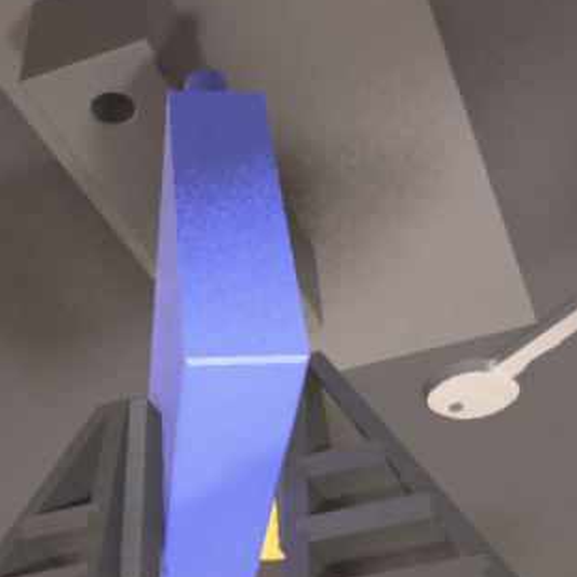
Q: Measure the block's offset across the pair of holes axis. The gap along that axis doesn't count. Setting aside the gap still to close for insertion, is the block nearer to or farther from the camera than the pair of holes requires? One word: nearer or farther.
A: nearer
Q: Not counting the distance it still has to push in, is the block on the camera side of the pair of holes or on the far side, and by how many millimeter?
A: On the camera side, 3 mm.
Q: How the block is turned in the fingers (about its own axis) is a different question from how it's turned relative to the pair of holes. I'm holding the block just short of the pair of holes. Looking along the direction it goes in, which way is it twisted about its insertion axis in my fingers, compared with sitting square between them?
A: Clockwise
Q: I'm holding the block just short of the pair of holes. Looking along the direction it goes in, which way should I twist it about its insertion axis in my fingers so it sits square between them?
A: Counterclockwise
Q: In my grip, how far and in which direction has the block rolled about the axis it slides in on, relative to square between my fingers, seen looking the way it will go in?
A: 27° clockwise
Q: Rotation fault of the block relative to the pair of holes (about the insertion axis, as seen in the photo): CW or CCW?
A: CW
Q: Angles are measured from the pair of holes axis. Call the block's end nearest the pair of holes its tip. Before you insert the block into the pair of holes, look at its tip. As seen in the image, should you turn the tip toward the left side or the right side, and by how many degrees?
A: The right side, 3 degrees
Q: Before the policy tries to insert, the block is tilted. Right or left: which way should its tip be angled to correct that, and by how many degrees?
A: Right, 3 degrees
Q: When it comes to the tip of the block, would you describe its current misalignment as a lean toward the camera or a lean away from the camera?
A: Away
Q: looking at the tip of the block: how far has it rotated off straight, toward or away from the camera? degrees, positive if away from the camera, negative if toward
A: +3°
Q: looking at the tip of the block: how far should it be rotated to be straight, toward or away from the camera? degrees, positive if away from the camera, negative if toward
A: -3°
